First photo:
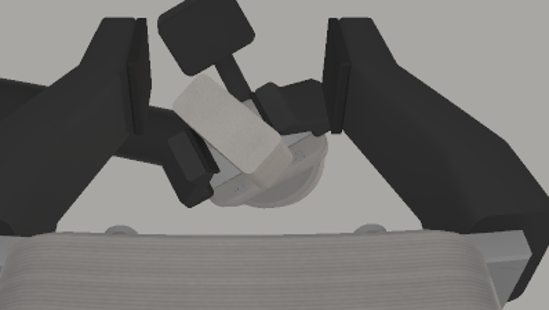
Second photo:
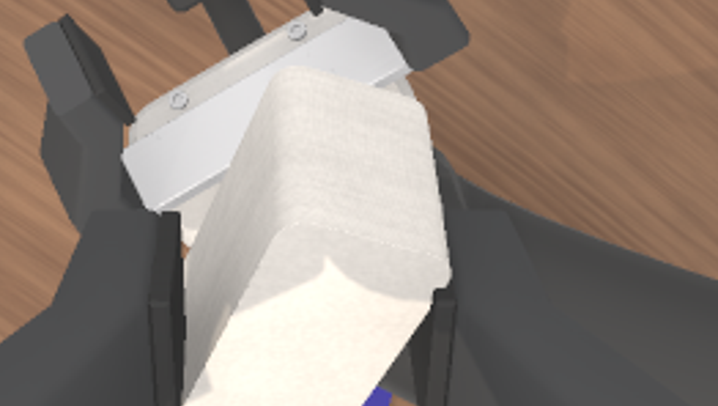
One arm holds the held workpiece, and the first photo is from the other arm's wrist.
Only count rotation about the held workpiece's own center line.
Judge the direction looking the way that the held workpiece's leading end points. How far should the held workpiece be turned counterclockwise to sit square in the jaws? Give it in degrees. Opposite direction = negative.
21
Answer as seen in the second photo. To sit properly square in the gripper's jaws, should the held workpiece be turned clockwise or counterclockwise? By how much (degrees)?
21 degrees counterclockwise
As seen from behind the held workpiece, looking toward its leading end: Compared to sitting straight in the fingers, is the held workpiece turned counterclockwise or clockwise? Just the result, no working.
Clockwise
